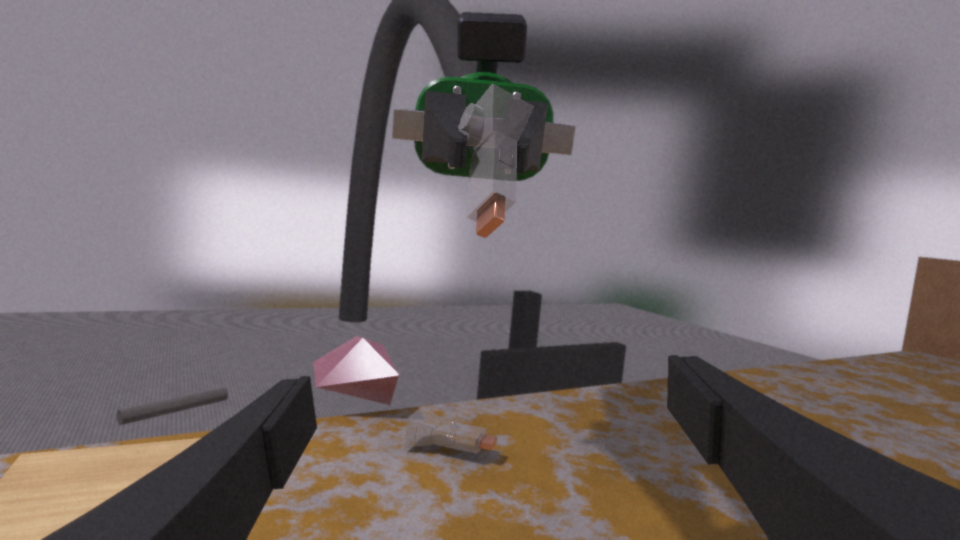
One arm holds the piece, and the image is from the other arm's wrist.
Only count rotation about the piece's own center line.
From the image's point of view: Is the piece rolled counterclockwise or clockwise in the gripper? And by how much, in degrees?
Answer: clockwise, 27 degrees
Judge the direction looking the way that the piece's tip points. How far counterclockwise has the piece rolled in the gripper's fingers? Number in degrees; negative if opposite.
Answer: 27
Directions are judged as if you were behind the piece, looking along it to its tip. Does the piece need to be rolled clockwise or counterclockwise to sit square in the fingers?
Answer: clockwise
